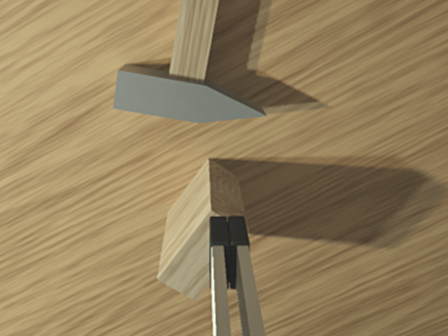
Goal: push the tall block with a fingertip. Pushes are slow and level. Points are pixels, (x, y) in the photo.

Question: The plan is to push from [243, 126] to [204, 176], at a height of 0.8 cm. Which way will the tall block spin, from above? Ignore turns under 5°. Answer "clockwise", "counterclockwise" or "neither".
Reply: counterclockwise
